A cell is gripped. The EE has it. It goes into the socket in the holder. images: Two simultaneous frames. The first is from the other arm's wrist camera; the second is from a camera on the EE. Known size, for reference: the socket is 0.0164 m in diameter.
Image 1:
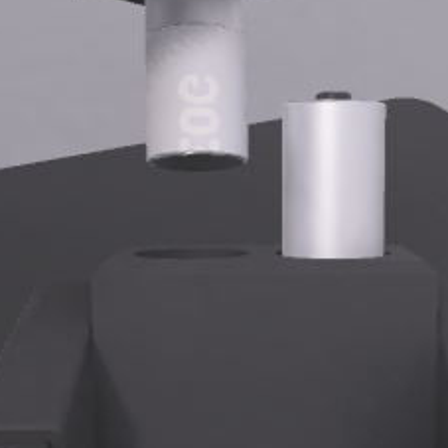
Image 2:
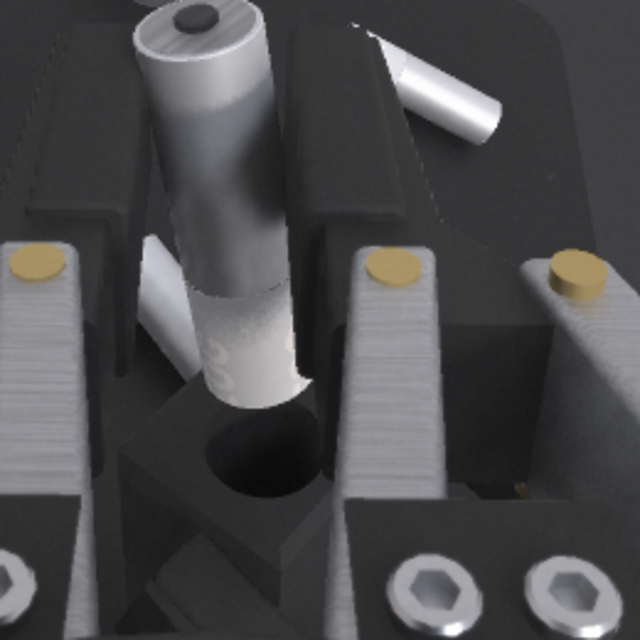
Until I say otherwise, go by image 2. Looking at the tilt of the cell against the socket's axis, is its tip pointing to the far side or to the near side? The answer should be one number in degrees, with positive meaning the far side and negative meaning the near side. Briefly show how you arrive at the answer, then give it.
If it were straight, the cell would be seen about 40° from end-on
It's seen about 47° from end-on
Its rear end leans 47 - 40 = 7° to the far side, so its tip points to the near side
So: -7

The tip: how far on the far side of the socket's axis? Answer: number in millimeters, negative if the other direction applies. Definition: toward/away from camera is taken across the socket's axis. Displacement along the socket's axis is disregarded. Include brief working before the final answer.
Image 2: tip at [260, 368], socket at [265, 443]
Image 1: tip at [197, 163], socket at [191, 253]
Let g be the gap along the axis, d the offset away from image 2's camera, and s the offset to the right in image 2
s ≈ -0.9 mm
In image 2 it looks 9.0 mm out along the axis: 0.6 g + 0.8 d = 9.0
In image 1 it looks 12.8 mm out along the axis: 1.0 g + 0.05 d - 0.08 s = 12.8
Solving: g = 12.6 mm, d = 1.8 mm
So: 1.8

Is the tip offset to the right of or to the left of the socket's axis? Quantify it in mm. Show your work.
Tip at [260, 368], socket at [265, 443]
Gap along the axis ≈ 12.7 mm
Pushed straight in, it lands at [258, 432]
Its miss has a component of 7.0 px left
Scale that way ≈ 7.59 px/mm
Offset = 7.0 / 7.59 = 0.9 mm
So: Left, 0.9 mm

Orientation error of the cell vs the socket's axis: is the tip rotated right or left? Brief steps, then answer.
Tip at [260, 368]
50 mm back along its center line: [197, 24]
If it were straight, that would be at [271, 47]
The difference has a component of 77.0 px left
At about 9.44 px/mm, that's 77.0 / 9.44 = 8.2 mm
Its rear end leans asin(8.2 / 50) = 9° that way, so its tip points right
So: Right
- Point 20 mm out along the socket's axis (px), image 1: [189, 109]
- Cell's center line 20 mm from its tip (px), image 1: [195, 24]
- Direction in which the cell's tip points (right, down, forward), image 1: [0.02, 1.00, -0.06]
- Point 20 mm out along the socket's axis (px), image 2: [269, 340]
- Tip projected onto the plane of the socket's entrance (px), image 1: [198, 252]
